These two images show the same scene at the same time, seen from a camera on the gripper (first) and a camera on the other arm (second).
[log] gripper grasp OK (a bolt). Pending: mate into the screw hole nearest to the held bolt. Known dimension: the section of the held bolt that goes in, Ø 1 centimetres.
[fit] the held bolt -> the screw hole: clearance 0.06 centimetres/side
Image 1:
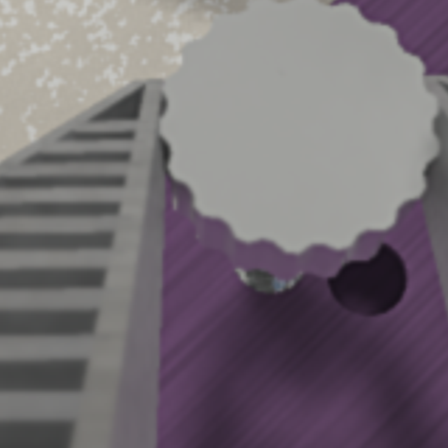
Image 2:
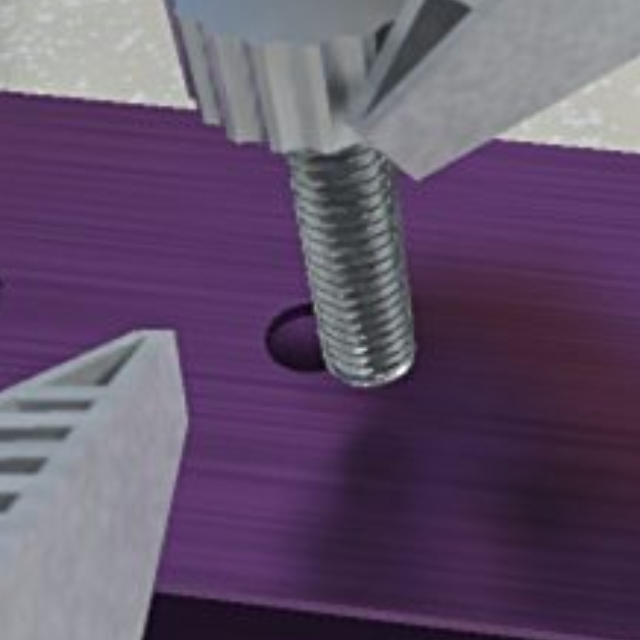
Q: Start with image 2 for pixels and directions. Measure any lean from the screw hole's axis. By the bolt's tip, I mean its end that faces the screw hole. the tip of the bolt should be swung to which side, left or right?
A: left

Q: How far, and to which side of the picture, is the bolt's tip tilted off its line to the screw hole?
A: 3.0° to the right

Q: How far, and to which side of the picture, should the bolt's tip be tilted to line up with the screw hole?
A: 3.0° to the left

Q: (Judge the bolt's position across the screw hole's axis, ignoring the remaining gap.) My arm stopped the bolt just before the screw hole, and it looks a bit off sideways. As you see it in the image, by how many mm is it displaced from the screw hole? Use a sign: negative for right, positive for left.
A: -6 mm

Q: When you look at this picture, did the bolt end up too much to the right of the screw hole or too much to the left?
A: right

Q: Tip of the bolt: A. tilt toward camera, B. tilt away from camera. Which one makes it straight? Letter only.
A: B

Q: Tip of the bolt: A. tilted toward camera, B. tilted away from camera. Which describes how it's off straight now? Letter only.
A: A

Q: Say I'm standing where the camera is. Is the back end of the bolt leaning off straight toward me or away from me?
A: Away

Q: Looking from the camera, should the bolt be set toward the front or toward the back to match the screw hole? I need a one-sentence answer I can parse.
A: It should be set toward the back.

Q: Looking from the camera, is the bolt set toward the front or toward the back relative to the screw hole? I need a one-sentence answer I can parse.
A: It is set toward the front.
